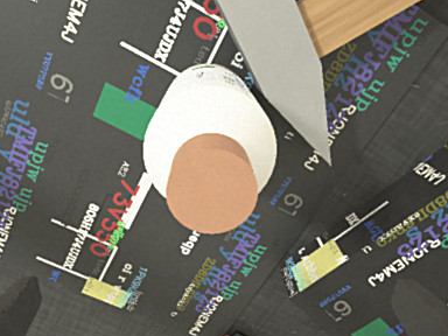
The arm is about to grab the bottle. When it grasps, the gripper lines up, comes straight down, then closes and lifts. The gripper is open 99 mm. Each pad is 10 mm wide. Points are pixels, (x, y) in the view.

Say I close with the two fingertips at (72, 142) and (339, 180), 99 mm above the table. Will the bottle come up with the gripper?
Yes.
